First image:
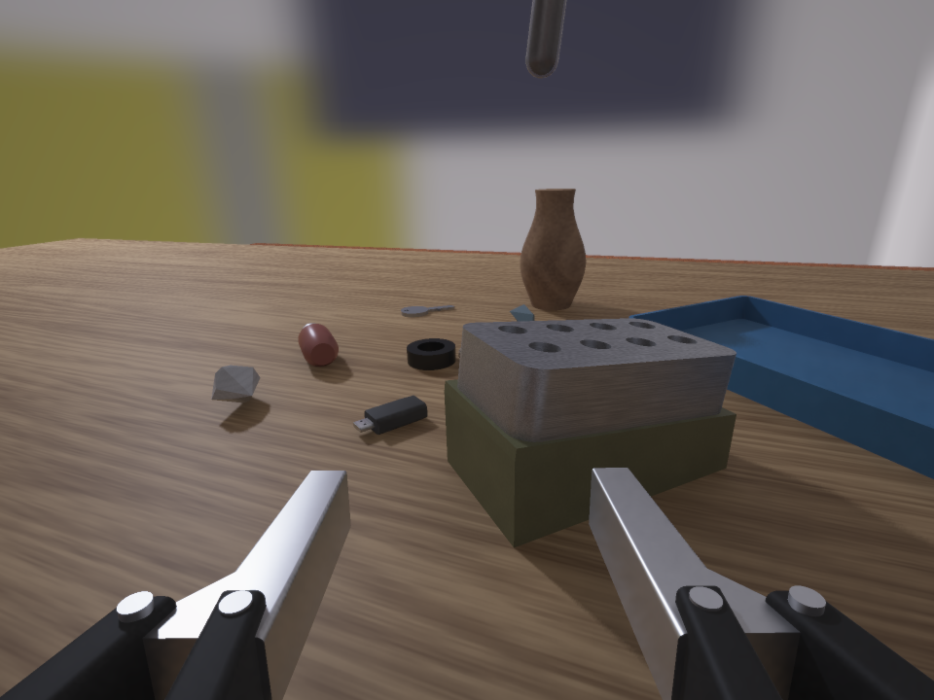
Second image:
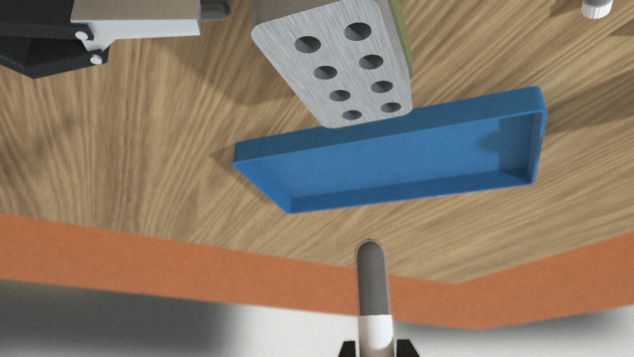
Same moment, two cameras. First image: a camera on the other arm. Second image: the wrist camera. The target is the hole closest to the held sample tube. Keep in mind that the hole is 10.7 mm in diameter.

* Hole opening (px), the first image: (512, 329)
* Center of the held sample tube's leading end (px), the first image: (539, 77)
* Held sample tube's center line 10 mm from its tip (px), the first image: (544, 40)
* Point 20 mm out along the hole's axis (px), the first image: (519, 274)
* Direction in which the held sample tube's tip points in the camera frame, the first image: [-0.10, 0.95, 0.29]
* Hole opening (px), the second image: (357, 31)
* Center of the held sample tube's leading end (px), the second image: (369, 239)
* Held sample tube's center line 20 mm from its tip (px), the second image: (373, 305)
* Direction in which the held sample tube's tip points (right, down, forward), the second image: [-0.03, -0.94, 0.34]
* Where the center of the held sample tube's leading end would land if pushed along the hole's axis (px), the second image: (356, 29)
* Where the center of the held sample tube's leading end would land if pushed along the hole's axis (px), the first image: (509, 329)

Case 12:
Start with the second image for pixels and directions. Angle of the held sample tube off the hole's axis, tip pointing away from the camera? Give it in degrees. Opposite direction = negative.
0

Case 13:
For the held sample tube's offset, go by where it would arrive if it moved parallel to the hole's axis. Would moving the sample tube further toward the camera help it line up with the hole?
No

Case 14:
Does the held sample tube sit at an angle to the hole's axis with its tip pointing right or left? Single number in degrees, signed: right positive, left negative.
0
